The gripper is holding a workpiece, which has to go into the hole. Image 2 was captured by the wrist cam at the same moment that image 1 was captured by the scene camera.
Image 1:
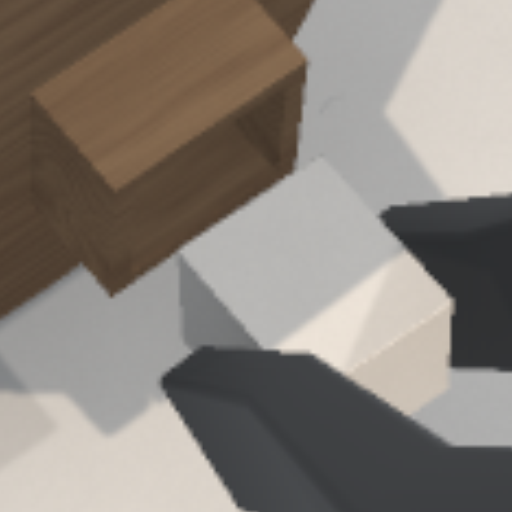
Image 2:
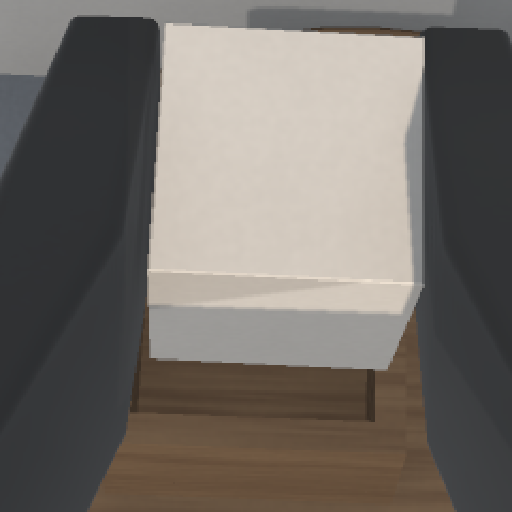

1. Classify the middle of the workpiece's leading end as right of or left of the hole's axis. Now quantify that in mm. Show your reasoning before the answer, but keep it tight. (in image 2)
Leading end at [273, 252], hole at [257, 303]
Gap along the axis ≈ 8.3 mm
Pushed straight in, it lands at [270, 294]
Its miss has a component of 12.1 px right
Scale that way ≈ 12.05 px/mm
Offset = 12.1 / 12.05 = 1.0 mm
=> 1.0 mm right
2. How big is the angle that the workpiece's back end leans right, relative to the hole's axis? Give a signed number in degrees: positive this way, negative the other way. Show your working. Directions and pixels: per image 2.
Leading end at [273, 252]
20 mm back along its center line: [289, 157]
If it were straight, that would be at [282, 132]
The difference has a component of 8.3 px right
At about 14.54 px/mm, that's 8.3 / 14.54 = 0.6 mm
Its back end leans asin(0.6 / 20) = 2° that way, so its leading end points left
=> 2
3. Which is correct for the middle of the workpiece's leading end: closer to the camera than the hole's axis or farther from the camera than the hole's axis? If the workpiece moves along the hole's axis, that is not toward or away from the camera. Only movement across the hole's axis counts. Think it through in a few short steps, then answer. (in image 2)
Image 2: leading end at [273, 252], hole at [257, 303]
Image 1: leading end at [250, 247], hole at [208, 180]
Let g be the gap along the axis, d the offset away from image 2's camera, and s the offset to the right in image 2
s ≈ 1.0 mm
In image 2 it looks 4.1 mm out along the axis: 0.39 g + 0.92 d - 0.01 s = 4.1
In image 1 it looks 8.0 mm out along the axis: 0.94 g + 0.32 d - 0.12 s = 8.0
Solving: g = 8.3 mm, d = 0.9 mm
=> farther
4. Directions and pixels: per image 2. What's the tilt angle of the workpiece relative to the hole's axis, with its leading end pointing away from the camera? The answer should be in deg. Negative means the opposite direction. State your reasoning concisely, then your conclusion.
If it were straight, the workpiece would be seen about 24° from end-on
It's seen about 19° from end-on
Its back end leans 24 - 19 = 5° closer to the camera, so its leading end points farther from the camera
=> 5
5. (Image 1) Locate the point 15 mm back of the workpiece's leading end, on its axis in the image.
[340, 349]
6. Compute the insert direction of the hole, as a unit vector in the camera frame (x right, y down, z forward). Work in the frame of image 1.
[-0.63, -0.70, 0.34]
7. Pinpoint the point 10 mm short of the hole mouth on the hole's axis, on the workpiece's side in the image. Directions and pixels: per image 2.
[260, 253]
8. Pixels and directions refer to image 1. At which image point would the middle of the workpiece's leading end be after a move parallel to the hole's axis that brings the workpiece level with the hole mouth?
[200, 189]
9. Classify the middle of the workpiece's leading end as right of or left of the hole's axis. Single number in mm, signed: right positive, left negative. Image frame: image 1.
-1.3
